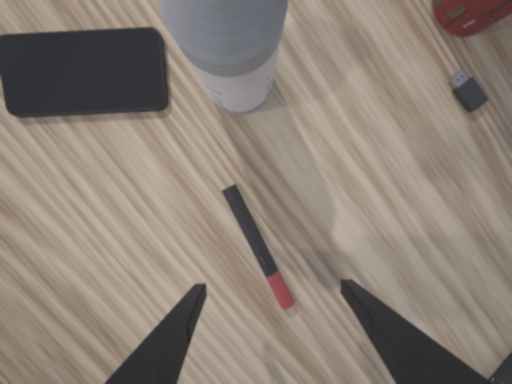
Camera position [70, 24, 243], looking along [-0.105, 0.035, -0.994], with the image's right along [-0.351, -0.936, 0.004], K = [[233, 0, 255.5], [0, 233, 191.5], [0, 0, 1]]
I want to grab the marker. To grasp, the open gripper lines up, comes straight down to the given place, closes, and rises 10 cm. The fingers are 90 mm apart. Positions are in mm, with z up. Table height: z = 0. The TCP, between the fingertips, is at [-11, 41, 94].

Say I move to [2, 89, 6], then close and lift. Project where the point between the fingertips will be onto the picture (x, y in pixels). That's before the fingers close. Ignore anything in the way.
[219, 248]

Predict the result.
A finger hits the marker on the way in.

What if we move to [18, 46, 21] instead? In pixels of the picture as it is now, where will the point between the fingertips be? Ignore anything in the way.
[253, 223]

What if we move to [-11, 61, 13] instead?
[249, 253]

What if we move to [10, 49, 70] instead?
[252, 249]

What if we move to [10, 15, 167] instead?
[340, 317]

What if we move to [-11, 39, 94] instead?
[276, 286]

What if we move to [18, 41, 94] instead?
[258, 248]

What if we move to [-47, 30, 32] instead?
[292, 283]

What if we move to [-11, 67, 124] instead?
[233, 331]
